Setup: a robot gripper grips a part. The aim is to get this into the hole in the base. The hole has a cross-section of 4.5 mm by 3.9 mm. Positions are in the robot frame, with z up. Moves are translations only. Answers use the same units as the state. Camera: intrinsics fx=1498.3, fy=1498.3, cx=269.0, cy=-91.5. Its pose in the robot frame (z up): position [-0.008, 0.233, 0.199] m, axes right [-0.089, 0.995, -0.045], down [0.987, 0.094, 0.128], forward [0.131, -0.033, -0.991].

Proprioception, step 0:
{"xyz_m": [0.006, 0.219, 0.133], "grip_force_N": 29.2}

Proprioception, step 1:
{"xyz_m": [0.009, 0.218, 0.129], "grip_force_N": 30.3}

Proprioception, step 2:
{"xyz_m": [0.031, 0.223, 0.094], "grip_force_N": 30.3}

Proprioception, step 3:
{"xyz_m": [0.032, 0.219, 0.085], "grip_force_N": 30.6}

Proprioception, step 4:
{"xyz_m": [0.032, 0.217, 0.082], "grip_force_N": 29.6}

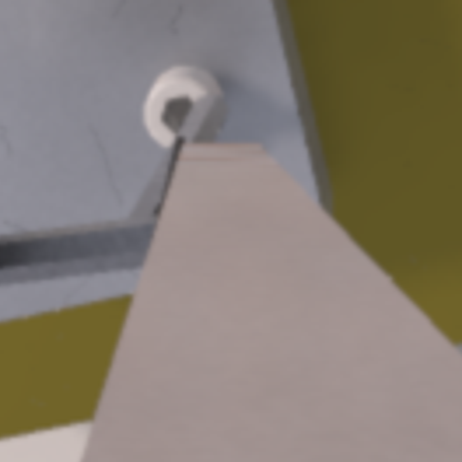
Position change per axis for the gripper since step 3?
[0.000, -0.002, -0.003]
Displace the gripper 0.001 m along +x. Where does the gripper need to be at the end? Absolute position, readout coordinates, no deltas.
[0.033, 0.217, 0.082]
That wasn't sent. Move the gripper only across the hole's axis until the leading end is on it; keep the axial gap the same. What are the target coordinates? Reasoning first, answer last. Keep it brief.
Now at [0.032, 0.217, 0.082]
Move by [0.001, -0.003, 0.000]
x: 0.032 + 0.001 = 0.033
y: 0.217 - 0.003 = 0.214
z: 0.082 + 0.000 = 0.082
So: [0.033, 0.214, 0.082]
